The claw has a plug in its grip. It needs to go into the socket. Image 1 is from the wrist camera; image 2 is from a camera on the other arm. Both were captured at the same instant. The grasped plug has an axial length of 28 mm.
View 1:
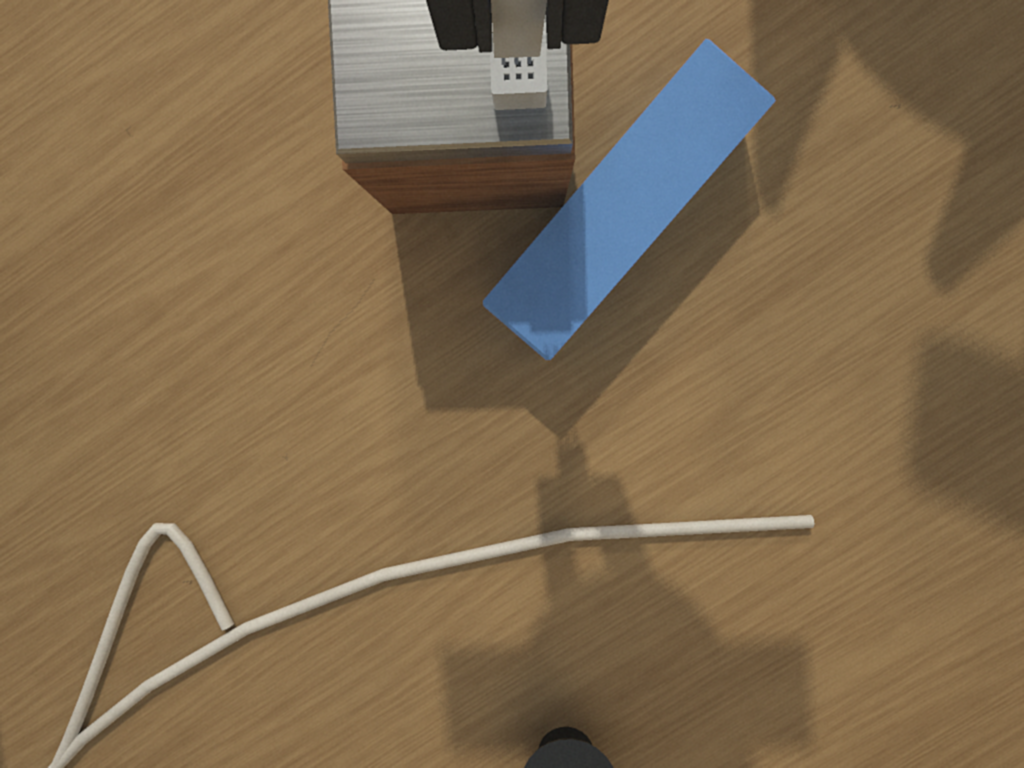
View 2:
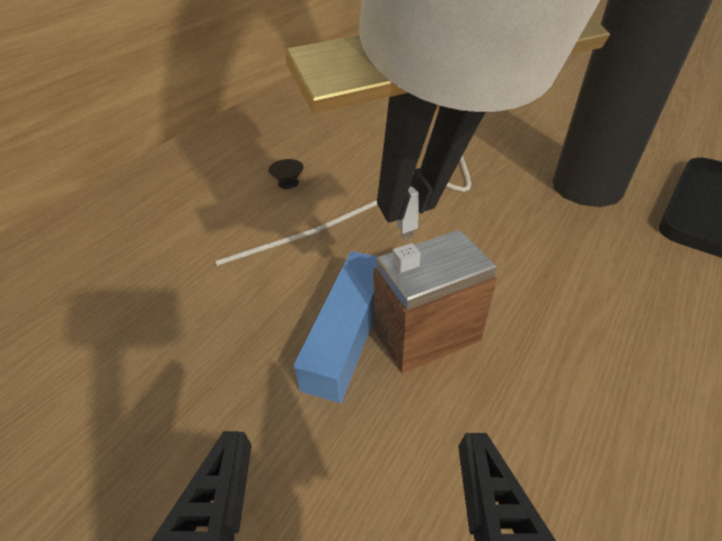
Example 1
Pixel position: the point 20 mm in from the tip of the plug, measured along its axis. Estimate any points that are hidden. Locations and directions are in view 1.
(517, 4)

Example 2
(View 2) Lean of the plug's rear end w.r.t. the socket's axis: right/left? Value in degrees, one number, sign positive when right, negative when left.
-2

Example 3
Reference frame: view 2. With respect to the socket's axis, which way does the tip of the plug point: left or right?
Right

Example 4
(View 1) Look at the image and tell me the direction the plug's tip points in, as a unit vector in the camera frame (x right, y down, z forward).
[-0.01, -0.10, 1.00]

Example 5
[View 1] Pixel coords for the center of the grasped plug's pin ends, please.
(515, 55)

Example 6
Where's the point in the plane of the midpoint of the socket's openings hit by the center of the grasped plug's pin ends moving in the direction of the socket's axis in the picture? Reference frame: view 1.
(516, 73)

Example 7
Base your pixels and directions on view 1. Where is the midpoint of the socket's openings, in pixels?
(518, 70)

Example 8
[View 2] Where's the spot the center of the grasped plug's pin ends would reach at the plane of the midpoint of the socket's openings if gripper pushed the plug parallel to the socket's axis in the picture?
(406, 250)

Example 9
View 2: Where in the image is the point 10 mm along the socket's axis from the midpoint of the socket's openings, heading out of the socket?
(407, 236)

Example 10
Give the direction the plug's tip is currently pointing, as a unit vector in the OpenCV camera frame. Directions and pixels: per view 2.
[0.08, 0.73, 0.68]

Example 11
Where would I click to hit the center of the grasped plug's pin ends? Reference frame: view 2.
(407, 237)

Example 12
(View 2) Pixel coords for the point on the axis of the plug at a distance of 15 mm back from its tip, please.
(407, 214)

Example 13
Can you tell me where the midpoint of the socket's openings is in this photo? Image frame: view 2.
(406, 251)

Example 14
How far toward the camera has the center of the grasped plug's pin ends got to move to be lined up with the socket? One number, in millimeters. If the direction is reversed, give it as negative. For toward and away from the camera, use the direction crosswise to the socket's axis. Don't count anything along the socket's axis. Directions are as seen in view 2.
0.8

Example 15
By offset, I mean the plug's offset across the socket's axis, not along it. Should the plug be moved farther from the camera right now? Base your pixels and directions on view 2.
No

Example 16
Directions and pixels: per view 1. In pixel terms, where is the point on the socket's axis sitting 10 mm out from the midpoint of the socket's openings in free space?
(517, 48)

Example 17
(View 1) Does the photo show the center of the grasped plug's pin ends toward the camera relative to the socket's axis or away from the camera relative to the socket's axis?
Toward

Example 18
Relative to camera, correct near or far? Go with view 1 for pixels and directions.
Far

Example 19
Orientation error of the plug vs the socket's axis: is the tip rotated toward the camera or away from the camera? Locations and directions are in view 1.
Away

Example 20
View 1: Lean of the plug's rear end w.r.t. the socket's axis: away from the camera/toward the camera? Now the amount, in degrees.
Toward, 2°
